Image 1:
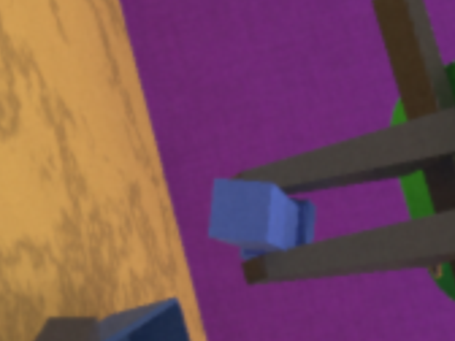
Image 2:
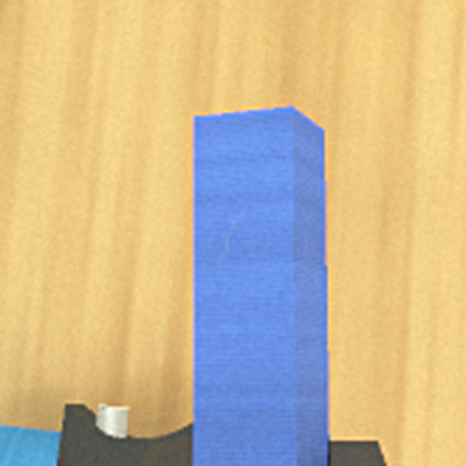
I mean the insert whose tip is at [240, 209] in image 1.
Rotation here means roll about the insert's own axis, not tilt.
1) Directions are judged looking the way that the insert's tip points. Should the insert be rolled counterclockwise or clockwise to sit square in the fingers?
clockwise
